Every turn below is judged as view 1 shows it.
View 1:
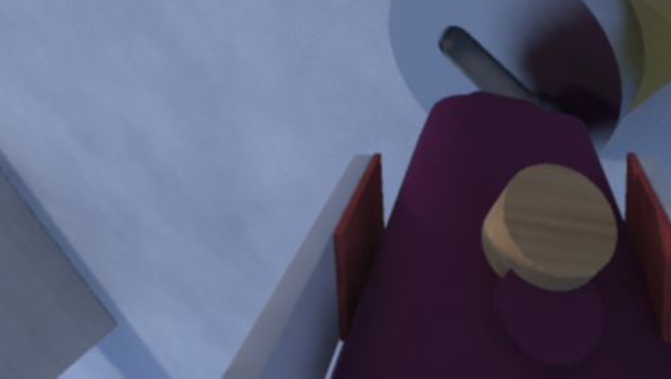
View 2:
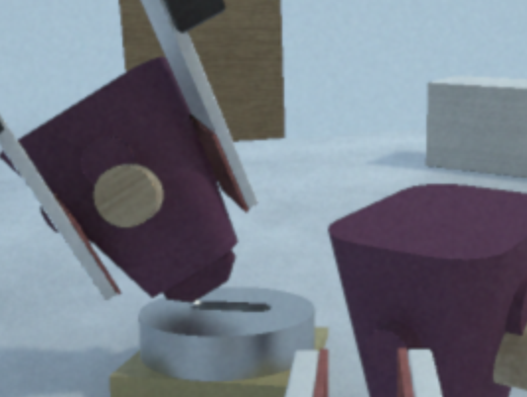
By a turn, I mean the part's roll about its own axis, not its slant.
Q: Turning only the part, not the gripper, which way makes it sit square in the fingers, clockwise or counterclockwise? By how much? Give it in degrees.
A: Counterclockwise, 19 degrees

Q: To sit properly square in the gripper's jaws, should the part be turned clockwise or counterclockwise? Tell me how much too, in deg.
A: Counterclockwise, 19 degrees

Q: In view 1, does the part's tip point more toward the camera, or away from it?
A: Away
